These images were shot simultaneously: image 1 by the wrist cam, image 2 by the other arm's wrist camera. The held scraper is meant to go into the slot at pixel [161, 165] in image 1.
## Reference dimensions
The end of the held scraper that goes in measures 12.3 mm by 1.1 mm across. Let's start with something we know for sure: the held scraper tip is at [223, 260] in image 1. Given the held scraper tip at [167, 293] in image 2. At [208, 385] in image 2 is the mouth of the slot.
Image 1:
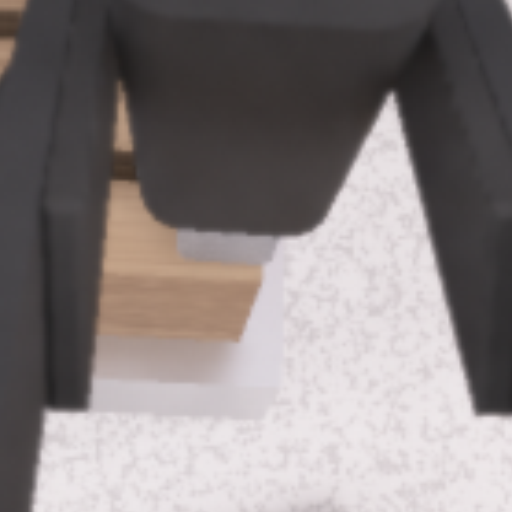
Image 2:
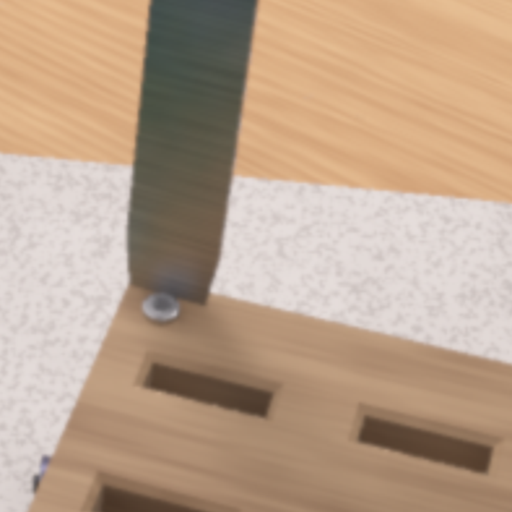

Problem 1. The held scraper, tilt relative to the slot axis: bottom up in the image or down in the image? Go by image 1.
up

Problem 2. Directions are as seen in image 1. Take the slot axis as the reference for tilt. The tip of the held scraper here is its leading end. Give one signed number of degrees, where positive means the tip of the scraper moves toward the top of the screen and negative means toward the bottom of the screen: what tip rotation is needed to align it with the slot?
-5

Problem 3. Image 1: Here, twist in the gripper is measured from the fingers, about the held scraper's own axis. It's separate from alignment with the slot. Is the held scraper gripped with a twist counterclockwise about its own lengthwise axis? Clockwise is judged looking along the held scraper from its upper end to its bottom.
no

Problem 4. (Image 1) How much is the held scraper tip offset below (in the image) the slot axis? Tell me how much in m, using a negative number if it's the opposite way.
+0.013

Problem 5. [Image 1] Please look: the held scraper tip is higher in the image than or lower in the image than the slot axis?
lower

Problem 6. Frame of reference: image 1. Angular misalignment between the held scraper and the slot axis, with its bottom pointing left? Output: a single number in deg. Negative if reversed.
-2

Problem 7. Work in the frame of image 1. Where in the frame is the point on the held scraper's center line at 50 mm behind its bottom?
[232, 205]

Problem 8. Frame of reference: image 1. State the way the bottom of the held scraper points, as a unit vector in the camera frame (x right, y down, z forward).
[0.03, 0.27, 0.96]

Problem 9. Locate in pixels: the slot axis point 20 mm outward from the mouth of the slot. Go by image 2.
[217, 268]

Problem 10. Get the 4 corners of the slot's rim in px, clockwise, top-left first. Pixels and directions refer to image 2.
[152, 357], [275, 387], [266, 413], [141, 382]

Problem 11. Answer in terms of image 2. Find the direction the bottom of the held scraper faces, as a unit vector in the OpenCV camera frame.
[-0.05, 0.76, 0.65]

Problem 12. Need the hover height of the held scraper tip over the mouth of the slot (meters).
0.000 m

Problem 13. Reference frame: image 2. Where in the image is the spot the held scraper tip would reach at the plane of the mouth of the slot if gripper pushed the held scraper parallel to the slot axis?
[167, 295]

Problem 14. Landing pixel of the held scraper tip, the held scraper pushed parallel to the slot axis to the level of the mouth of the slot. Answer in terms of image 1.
[223, 261]

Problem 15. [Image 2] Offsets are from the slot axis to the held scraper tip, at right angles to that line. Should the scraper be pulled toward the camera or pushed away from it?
pulled

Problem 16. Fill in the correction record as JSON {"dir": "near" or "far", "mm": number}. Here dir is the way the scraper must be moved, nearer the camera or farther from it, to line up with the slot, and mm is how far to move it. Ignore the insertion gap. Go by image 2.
{"dir": "near", "mm": 15}

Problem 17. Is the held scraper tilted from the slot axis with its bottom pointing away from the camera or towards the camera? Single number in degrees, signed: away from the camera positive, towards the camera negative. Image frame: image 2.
-5

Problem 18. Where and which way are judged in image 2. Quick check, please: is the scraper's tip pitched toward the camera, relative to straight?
Yes
